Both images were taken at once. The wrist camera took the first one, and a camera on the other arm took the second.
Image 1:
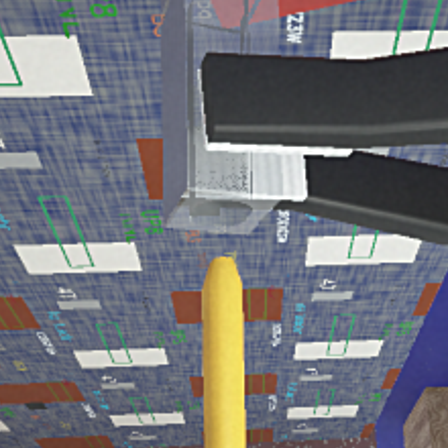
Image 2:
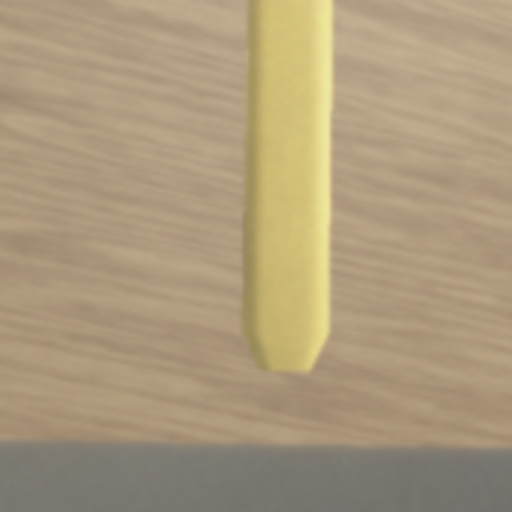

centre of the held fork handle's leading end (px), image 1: (221, 262)
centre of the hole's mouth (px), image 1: (220, 214)
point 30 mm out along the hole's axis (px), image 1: (224, 395)
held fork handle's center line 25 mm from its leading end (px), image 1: (224, 423)
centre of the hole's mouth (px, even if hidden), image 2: (203, 469)
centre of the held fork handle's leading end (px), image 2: (284, 370)
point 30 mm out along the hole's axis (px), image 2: (209, 184)
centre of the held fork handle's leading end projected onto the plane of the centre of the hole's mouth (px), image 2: (282, 468)
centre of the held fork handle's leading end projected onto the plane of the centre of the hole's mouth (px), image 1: (219, 196)
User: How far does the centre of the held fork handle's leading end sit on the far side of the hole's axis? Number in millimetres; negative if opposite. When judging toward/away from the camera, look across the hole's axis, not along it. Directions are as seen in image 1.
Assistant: -8.5
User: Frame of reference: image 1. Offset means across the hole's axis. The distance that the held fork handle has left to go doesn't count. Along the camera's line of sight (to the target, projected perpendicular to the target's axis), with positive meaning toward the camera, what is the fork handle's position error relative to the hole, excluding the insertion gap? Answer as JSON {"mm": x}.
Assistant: {"mm": 8.5}
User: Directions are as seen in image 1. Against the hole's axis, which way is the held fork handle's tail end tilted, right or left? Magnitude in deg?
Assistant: 0°
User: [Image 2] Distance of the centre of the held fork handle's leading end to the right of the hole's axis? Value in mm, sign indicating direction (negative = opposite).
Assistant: 8.3
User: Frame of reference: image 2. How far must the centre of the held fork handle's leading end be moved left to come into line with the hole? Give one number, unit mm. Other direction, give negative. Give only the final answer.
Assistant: 8.3
